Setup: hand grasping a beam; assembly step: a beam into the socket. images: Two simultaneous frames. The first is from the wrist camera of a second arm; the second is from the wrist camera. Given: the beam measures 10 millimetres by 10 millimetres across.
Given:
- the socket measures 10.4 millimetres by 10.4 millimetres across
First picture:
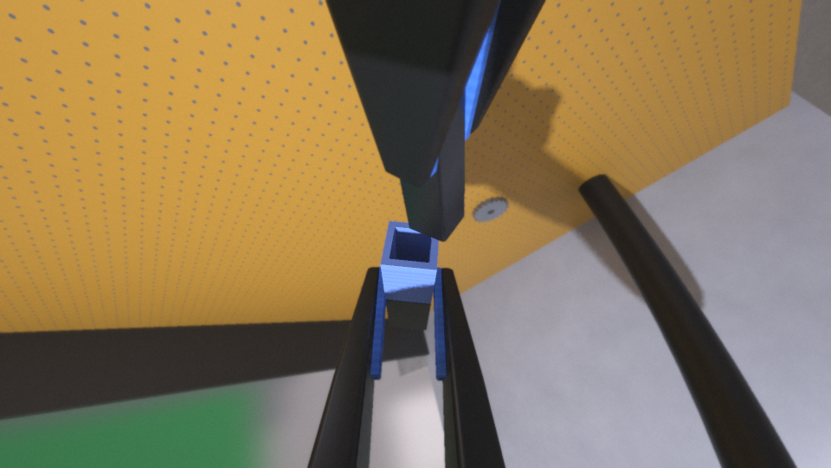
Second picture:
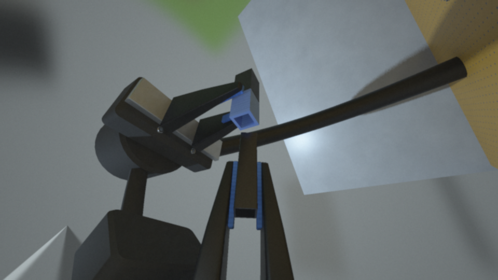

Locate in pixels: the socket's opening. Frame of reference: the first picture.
[411, 244]

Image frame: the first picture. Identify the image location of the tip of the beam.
[436, 221]

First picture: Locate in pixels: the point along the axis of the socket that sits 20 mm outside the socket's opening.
[413, 189]

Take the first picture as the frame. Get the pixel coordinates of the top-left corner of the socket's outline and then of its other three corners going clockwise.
[394, 226], [432, 230], [429, 262], [389, 258]

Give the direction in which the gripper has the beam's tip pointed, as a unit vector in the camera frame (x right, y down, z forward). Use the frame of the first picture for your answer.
[0.12, 0.67, 0.73]

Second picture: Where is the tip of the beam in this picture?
[248, 138]

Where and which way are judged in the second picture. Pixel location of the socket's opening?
[244, 121]

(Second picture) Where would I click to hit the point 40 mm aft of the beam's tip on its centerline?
[246, 197]

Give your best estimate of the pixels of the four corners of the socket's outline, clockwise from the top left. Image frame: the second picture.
[233, 118], [248, 113], [255, 123], [241, 128]

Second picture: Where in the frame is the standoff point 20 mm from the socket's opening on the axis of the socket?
[242, 147]

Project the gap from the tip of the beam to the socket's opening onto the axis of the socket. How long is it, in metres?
0.0099 m

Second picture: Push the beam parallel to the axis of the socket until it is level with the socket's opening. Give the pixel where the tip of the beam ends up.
[249, 126]

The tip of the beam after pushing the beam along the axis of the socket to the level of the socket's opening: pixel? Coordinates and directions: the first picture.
[433, 245]

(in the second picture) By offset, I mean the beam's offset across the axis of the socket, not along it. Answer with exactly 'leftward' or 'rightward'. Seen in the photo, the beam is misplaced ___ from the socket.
rightward

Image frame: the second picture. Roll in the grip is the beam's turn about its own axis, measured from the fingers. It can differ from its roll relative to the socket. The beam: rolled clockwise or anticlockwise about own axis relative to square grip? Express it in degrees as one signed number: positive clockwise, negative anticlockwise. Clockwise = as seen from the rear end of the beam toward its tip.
0

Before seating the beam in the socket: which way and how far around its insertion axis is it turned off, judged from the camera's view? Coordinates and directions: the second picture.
clockwise 28°

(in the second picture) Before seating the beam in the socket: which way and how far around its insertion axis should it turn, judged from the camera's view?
counterclockwise 28°

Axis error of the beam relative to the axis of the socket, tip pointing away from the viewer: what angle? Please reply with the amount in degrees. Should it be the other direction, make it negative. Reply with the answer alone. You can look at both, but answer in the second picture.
10

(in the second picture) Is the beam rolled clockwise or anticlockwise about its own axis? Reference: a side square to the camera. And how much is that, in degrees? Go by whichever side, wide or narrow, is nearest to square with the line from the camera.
0 deg

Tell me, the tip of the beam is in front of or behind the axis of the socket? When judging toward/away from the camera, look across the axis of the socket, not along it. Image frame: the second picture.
Behind

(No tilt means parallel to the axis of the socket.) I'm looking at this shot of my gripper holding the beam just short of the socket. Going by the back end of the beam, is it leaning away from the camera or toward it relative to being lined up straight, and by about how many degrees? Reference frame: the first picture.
Away from the camera, 5°

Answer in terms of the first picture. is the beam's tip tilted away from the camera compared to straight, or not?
no
